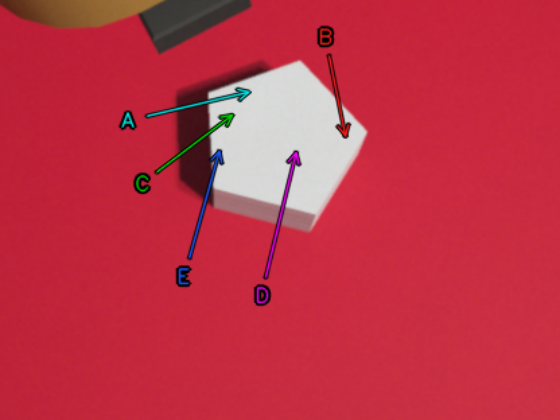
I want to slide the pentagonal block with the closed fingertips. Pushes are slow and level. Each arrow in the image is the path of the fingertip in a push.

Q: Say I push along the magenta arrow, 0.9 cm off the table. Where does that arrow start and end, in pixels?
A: From [265, 277] to [296, 152]

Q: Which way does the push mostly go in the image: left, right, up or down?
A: up

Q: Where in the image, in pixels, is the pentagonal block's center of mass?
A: [278, 147]

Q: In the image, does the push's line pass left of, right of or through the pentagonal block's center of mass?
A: Right of it

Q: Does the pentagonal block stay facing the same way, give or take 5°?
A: No
